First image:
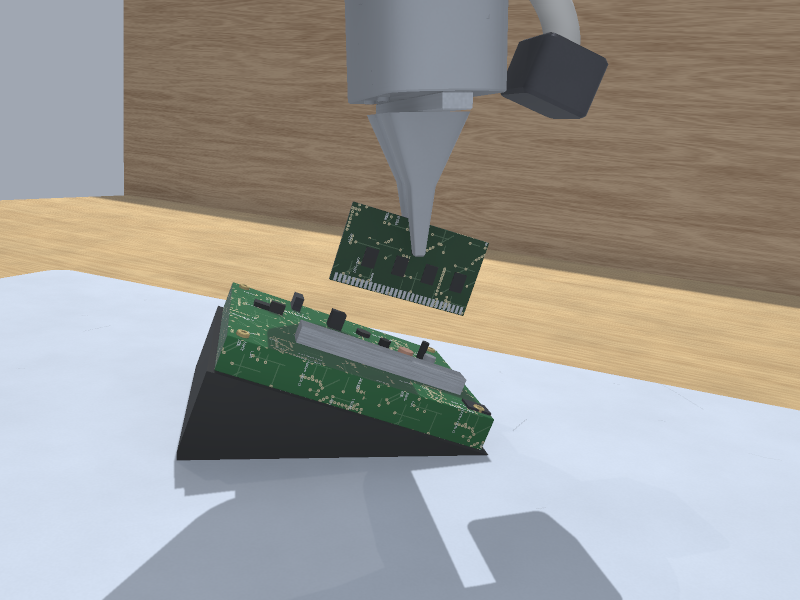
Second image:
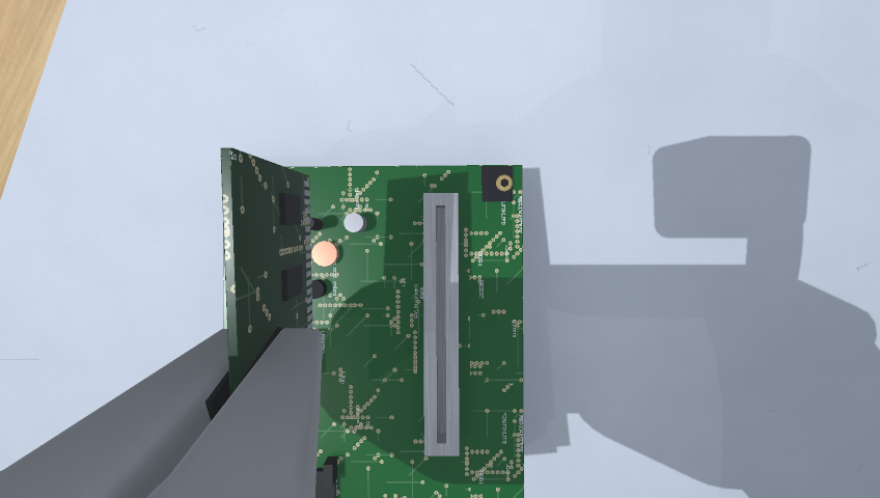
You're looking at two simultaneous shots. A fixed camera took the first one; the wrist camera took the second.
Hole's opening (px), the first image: (385, 350)
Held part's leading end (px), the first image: (397, 297)
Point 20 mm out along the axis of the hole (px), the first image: (403, 305)
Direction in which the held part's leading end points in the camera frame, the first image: [-0.31, 0.93, 0.19]
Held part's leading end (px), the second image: (309, 315)
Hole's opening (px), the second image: (441, 324)
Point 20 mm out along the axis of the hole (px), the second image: (440, 341)
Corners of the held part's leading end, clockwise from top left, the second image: (302, 180), (309, 180), (315, 444), (309, 444)
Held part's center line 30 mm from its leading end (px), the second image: (251, 361)
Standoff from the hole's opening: 17.4 mm
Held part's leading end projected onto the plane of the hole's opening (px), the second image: (330, 305)
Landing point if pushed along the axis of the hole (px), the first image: (383, 333)

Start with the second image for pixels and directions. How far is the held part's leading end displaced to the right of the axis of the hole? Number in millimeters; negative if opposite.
-30.4

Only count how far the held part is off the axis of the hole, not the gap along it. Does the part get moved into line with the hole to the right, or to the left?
right

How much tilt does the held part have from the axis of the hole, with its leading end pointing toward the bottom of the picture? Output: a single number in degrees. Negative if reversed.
-4

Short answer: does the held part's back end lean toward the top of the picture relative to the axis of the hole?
No

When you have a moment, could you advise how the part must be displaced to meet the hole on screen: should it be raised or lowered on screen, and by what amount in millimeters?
Lowered, 5.2 mm

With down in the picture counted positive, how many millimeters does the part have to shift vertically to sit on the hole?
5.2 mm

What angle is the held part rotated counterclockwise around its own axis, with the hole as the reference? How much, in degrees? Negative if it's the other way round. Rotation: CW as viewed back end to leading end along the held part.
0

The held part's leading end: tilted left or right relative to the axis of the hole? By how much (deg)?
Left, 2°

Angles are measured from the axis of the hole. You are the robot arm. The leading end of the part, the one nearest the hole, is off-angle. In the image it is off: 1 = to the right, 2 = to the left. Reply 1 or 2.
2

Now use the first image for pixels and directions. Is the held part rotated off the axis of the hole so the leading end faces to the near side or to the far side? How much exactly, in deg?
Far side, 3°
